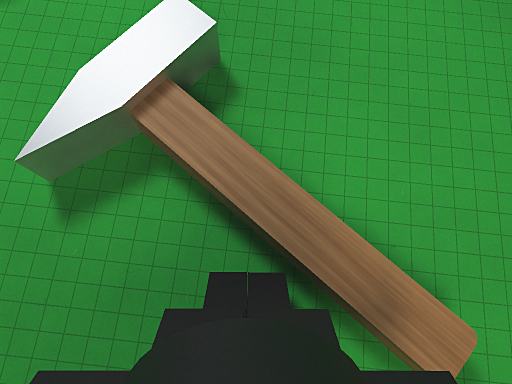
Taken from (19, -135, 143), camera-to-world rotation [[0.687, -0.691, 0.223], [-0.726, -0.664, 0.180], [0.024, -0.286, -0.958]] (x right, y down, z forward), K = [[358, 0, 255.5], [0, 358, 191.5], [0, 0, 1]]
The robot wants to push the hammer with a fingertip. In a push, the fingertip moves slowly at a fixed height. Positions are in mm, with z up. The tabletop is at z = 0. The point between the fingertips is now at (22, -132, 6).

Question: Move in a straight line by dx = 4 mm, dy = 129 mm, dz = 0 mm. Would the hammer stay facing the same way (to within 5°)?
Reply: No.

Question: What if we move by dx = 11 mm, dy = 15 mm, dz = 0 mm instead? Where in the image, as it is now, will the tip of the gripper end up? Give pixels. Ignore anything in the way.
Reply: (239, 237)

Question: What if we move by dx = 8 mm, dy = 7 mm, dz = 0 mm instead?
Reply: (247, 258)

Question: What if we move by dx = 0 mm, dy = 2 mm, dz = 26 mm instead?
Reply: (242, 279)
